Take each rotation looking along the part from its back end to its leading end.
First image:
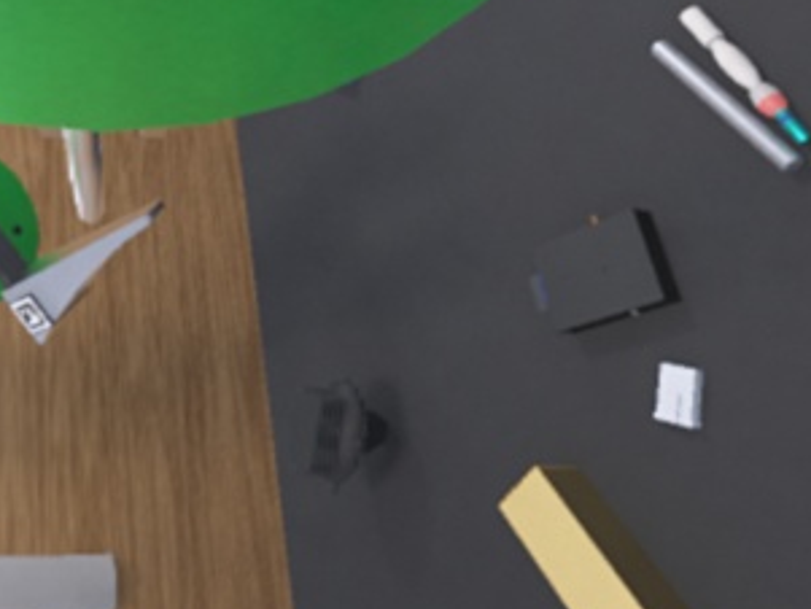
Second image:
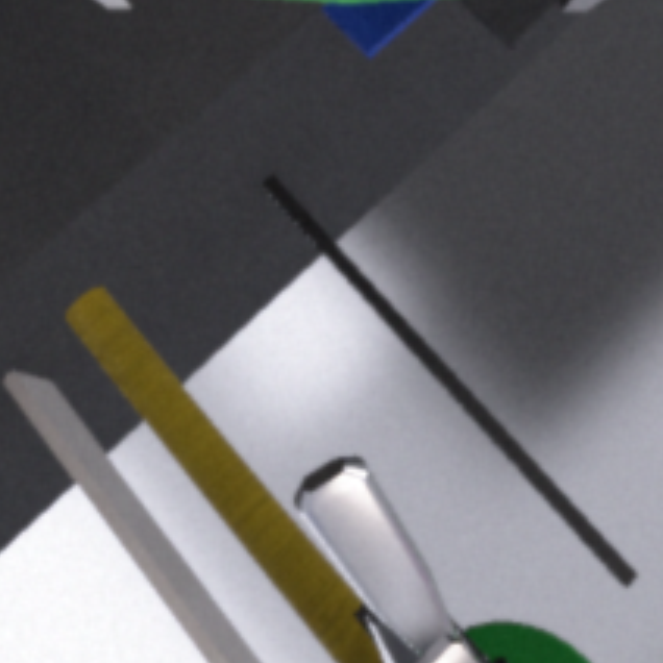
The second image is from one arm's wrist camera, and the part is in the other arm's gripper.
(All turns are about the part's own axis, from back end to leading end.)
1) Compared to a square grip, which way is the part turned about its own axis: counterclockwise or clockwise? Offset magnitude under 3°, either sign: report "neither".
counterclockwise
